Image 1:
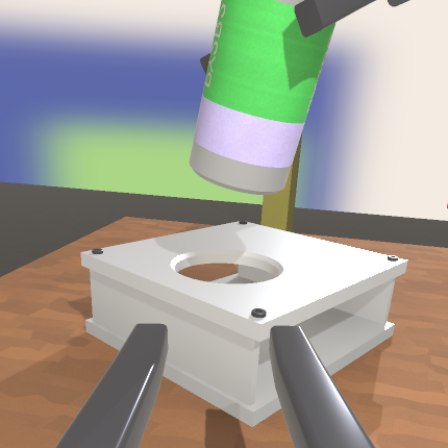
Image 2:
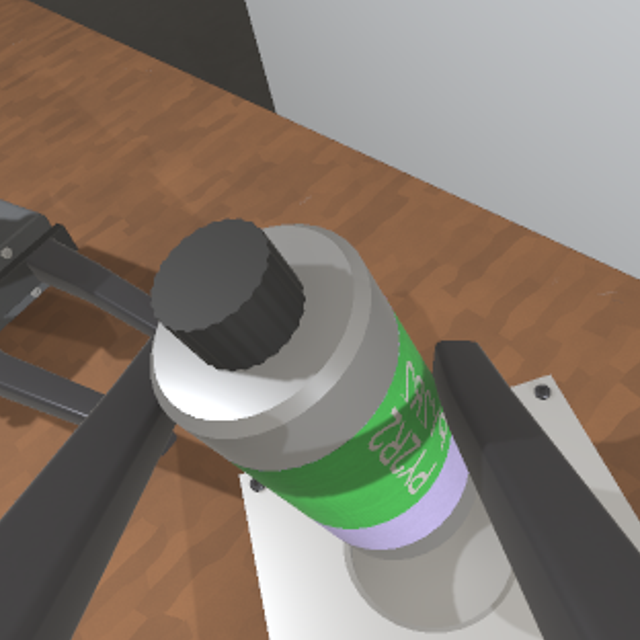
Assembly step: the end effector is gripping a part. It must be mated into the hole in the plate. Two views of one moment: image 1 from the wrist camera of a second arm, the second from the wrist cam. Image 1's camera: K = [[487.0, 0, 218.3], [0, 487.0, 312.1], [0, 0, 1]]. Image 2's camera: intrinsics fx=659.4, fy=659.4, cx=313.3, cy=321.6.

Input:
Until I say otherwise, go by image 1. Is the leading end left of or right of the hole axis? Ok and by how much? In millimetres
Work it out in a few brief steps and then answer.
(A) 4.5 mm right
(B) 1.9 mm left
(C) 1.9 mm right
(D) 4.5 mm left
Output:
Leading end at (236, 177), hole at (227, 264)
Gap along the axis ≈ 38.6 mm
Pushed straight in, it lands at (231, 268)
Its miss has a component of 4.2 px right
Scale that way ≈ 2.26 px/mm
Offset = 4.2 / 2.26 = 1.9 mm
=> C

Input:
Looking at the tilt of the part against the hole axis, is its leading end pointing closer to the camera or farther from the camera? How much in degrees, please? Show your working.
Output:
If it were straight, the part would be seen about 83° from end-on
It's seen about 75° from end-on
Its tail end leans 83 - 75 = 8° closer to the camera, so its leading end points farther from the camera
=> farther, 8°

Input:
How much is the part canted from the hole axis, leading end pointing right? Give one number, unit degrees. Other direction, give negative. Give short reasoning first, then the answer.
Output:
Leading end at (236, 177)
50 mm back along its center line: (271, 40)
If it were straight, that would be at (244, 37)
The difference has a component of 26.6 px right
At about 2.78 px/mm, that's 26.6 / 2.78 = 9.6 mm
Its tail end leans asin(9.6 / 50) = 11° that way, so its leading end points left
=> -11

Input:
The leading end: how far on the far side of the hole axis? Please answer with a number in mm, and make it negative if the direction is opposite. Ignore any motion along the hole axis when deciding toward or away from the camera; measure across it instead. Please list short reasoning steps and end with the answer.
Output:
Image 1: leading end at (236, 177), hole at (227, 264)
Image 2: leading end at (399, 478), hole at (429, 539)
Let g be the gap along the axis, d the offset away from image 1's camera, and s the offset to the right in image 1
s ≈ 1.8 mm
In image 1 it looks 35.5 mm out along the axis: 0.95 g + 0.3 d = 35.5
In image 2 it looks -4.8 mm across the axis (right is positive): 0.79 d - 0.62 s = -4.8
Solving: g = 38.8 mm, d = -4.7 mm
=> -4.7

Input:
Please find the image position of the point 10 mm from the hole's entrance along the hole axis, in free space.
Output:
(228, 243)

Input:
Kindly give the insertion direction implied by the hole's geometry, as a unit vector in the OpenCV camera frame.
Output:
[-0.04, 0.92, 0.39]

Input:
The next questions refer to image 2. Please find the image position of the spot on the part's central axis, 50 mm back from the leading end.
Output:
(315, 388)

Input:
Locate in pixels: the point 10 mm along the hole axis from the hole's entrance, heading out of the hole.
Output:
(426, 525)

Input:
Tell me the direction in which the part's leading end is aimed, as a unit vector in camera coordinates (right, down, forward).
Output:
[0.41, 0.52, 0.75]

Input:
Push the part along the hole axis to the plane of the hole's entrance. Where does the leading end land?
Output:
(411, 536)
